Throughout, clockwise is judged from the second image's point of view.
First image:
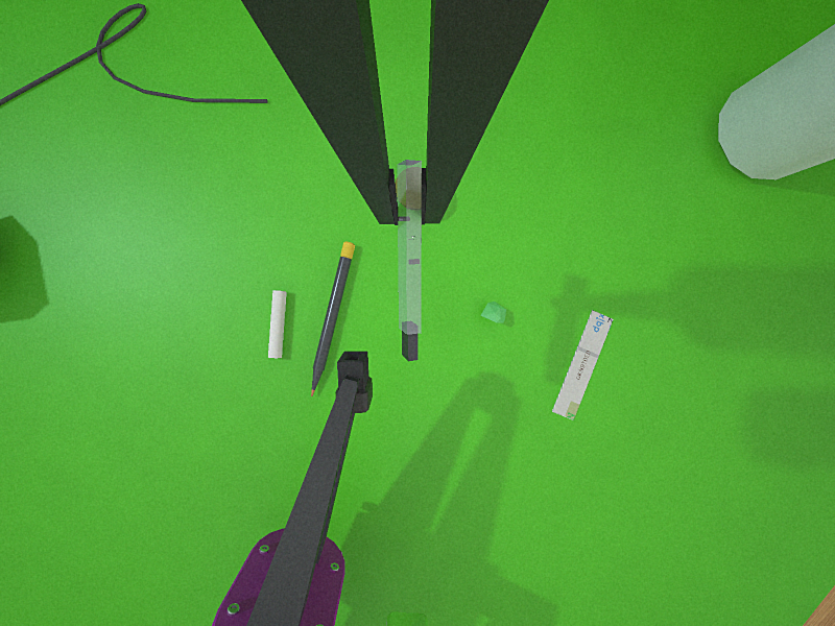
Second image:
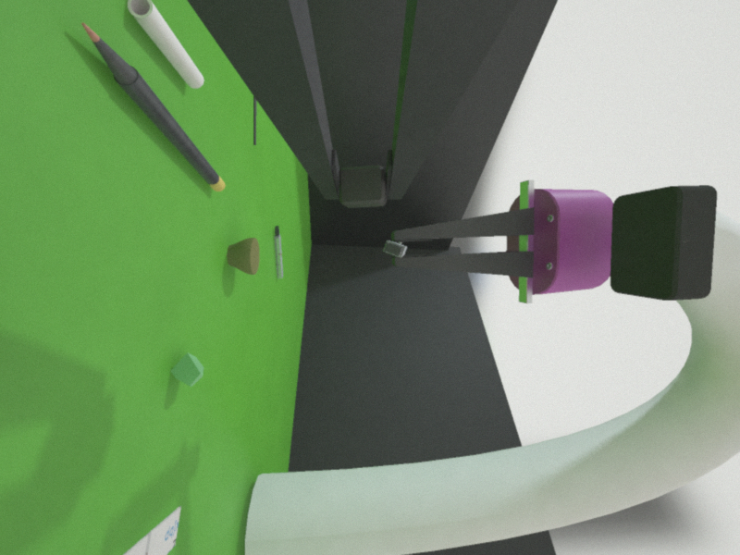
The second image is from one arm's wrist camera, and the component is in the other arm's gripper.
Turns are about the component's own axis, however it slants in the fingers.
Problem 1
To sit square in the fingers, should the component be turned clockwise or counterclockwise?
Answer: Counterclockwise
